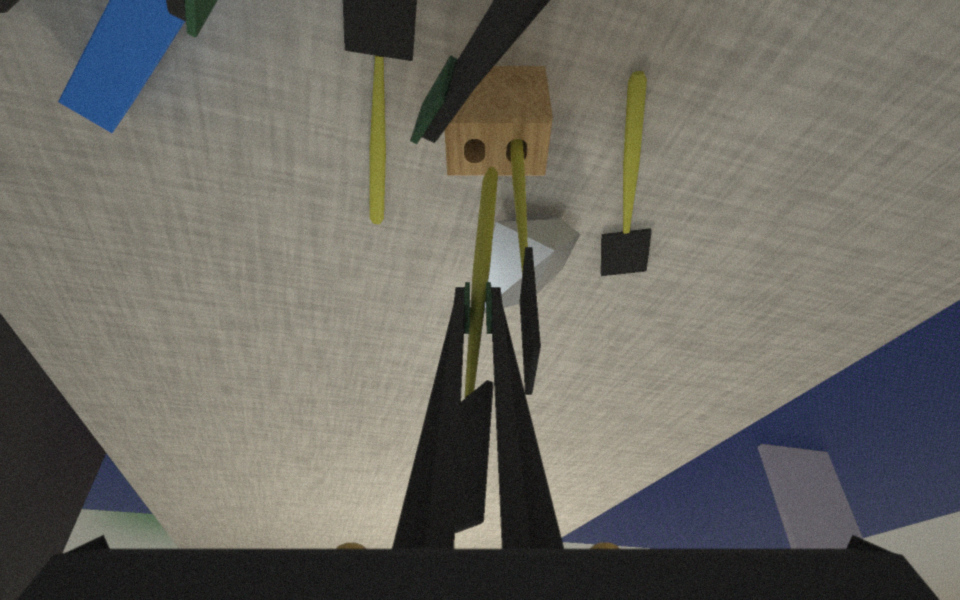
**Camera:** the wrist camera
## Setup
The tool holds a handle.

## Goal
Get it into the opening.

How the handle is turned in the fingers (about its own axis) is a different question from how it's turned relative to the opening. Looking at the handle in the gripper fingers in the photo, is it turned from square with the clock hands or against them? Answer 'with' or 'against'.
with
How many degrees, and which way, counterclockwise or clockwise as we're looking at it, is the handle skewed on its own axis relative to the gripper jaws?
26 degrees clockwise
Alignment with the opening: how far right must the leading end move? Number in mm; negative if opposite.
-6.9
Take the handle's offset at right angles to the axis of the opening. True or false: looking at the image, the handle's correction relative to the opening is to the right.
False
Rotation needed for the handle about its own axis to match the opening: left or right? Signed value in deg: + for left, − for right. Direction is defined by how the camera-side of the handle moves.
26
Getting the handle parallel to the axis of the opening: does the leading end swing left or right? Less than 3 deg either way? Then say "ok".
left
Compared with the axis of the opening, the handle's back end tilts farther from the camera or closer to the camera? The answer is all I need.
farther
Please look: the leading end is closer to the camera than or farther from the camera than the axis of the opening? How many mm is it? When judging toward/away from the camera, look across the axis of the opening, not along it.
3.0 mm farther
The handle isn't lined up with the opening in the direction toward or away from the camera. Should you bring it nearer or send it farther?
Nearer
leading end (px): (490, 171)
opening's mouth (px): (474, 151)
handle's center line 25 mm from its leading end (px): (486, 213)
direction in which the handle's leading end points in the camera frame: [0.08, -0.82, 0.57]
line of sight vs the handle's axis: 42 deg
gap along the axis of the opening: 9.8 mm
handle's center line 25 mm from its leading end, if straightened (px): (491, 211)
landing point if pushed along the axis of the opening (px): (490, 156)
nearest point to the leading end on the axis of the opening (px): (474, 165)
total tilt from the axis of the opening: 5 deg
